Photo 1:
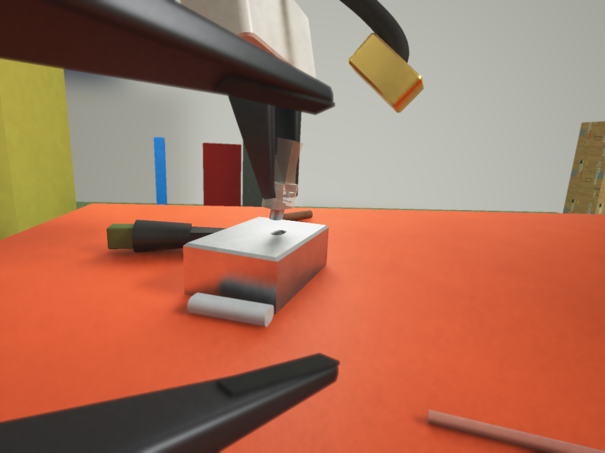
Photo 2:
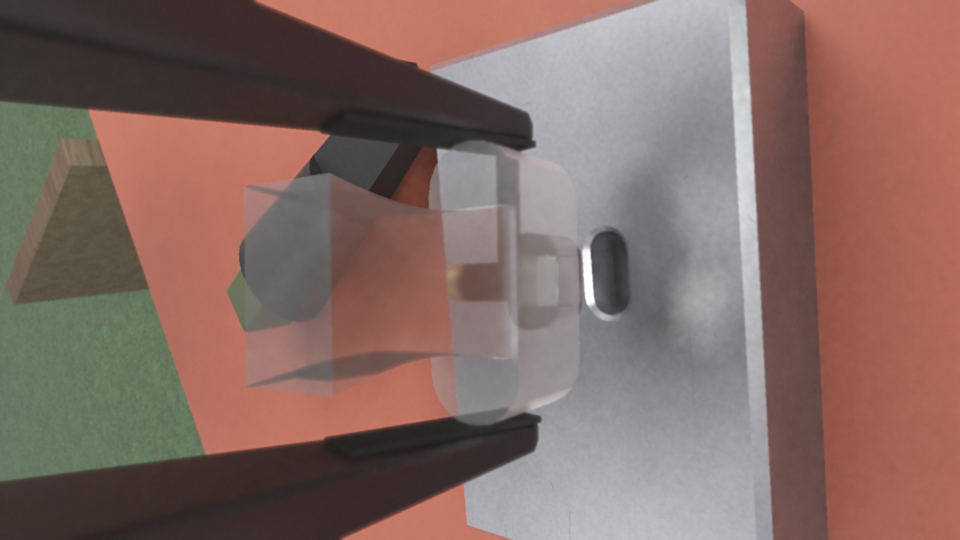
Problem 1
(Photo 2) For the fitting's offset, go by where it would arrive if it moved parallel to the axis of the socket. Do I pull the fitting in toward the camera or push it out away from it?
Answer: Pull it in toward the camera, 2.6 mm.
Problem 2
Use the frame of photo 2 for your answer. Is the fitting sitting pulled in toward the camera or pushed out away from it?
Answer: Pushed out away from the camera, 2.6 mm.
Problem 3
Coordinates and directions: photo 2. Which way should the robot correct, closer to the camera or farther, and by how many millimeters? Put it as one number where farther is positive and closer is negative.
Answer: -2.6 mm
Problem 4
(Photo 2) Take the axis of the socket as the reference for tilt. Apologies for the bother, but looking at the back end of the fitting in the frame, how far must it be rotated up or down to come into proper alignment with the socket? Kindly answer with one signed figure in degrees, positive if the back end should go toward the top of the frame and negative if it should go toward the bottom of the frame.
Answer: -5°
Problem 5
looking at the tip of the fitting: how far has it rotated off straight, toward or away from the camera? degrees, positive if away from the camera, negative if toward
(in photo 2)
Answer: +8°
